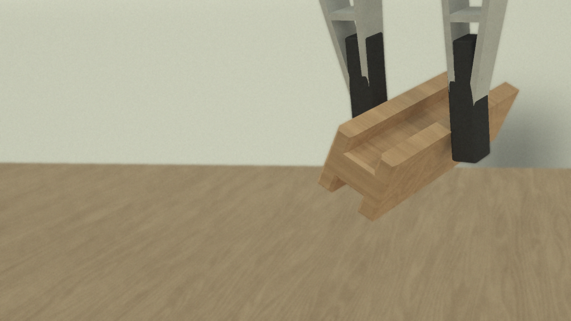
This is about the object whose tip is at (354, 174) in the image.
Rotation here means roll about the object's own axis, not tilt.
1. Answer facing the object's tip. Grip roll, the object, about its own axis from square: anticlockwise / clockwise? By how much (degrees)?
clockwise, 28°
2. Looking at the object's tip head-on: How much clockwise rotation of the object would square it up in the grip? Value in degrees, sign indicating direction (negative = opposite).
-28
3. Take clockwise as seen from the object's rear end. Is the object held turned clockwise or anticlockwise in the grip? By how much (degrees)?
anticlockwise, 28°
